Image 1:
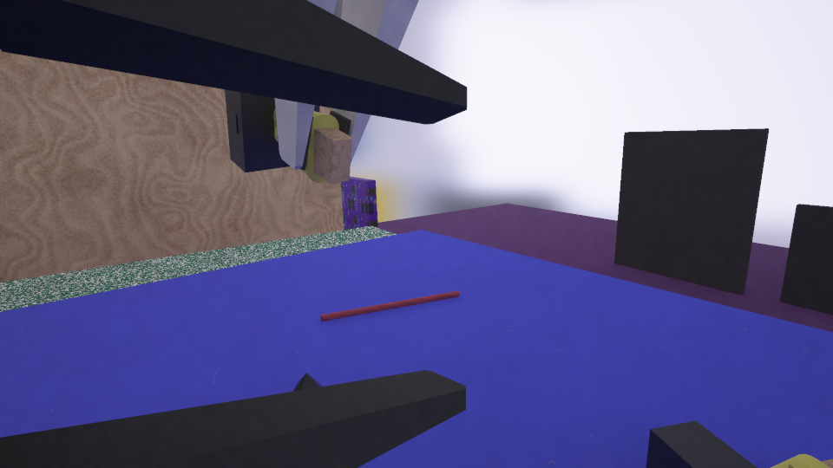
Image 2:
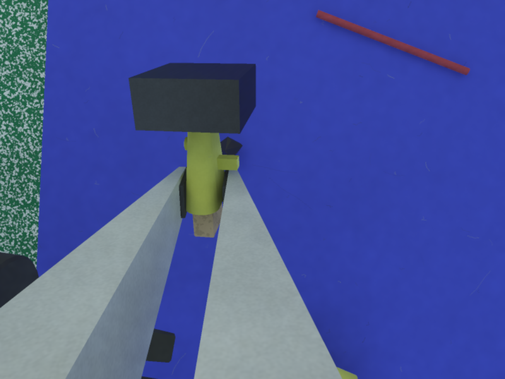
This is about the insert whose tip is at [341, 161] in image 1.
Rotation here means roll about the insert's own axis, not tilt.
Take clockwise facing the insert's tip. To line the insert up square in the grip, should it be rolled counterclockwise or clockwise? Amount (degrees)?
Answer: clockwise, 8°

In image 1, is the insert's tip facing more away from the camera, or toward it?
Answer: toward

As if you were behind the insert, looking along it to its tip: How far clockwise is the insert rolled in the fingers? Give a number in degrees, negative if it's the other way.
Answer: 8

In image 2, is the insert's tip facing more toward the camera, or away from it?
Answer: away
